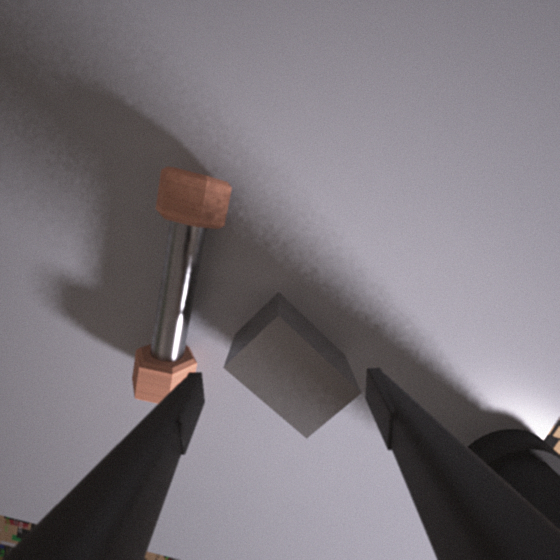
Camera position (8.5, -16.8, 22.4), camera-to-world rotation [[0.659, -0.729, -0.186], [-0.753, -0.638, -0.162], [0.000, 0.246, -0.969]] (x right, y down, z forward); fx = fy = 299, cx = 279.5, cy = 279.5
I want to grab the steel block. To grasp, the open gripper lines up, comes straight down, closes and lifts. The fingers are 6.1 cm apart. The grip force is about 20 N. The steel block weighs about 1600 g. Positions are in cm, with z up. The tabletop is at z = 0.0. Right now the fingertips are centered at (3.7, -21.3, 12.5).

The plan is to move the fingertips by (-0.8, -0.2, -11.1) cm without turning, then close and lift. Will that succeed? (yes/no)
no

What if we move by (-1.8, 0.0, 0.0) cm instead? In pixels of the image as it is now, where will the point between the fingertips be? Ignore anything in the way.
(254, 416)

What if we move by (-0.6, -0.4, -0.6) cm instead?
(283, 391)
